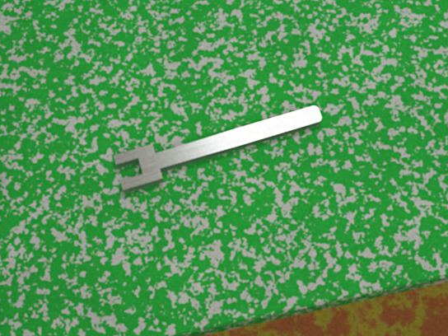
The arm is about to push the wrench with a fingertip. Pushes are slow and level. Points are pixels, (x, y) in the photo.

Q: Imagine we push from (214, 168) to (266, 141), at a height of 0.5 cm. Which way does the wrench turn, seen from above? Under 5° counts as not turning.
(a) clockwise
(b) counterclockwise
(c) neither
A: c
